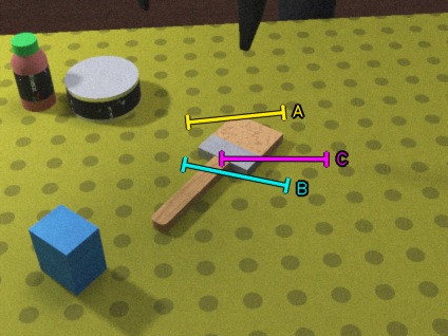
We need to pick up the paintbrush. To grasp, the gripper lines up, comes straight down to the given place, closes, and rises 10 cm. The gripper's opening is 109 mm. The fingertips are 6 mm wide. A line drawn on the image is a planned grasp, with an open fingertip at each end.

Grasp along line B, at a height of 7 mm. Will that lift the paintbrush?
Yes.
